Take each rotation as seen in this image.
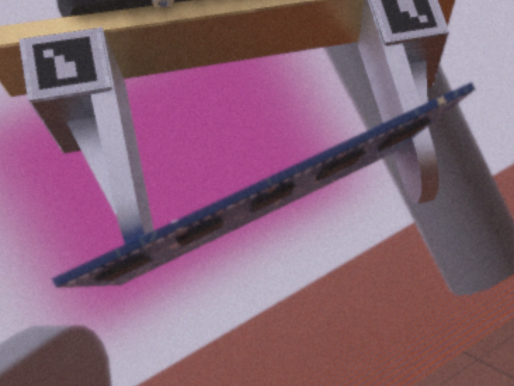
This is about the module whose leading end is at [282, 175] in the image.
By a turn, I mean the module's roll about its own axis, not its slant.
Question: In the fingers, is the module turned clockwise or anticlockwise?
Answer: Anticlockwise
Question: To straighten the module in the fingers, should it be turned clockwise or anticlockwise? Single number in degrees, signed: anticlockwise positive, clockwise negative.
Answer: -14.0
